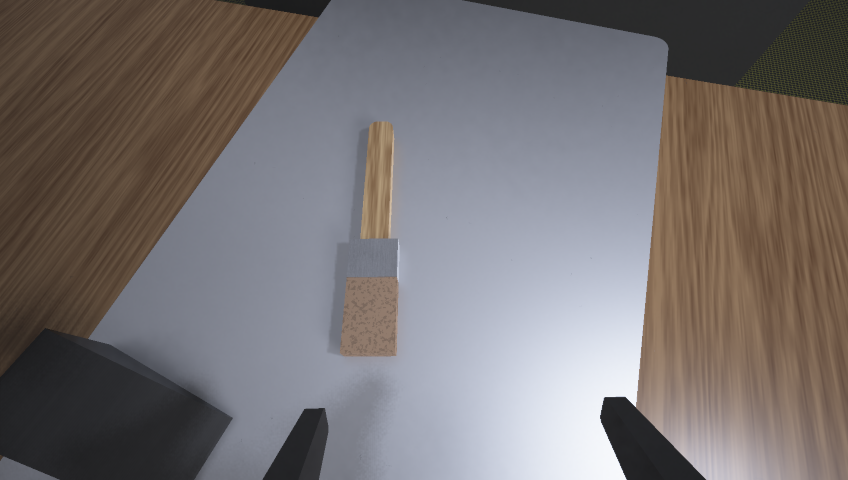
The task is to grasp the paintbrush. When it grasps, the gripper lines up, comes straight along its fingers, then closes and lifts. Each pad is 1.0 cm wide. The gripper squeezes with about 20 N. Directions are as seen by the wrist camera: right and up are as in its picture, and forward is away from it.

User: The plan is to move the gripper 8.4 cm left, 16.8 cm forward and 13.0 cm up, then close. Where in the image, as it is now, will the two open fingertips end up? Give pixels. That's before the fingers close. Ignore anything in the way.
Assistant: (272, 139) and (384, 134)

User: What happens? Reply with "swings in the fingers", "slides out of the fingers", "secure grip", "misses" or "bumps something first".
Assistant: bumps something first

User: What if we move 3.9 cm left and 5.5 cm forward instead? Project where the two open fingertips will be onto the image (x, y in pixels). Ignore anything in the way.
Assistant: (272, 360) and (458, 353)

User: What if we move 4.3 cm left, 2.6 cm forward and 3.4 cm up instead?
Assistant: (228, 293) and (453, 284)

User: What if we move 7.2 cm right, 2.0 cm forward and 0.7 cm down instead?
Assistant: (542, 410) and (776, 401)

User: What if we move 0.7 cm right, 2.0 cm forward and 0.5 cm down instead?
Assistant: (360, 405) and (594, 396)

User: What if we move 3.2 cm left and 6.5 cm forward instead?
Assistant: (294, 354) and (470, 347)

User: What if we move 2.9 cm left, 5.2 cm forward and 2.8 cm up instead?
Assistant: (292, 298) and (482, 290)
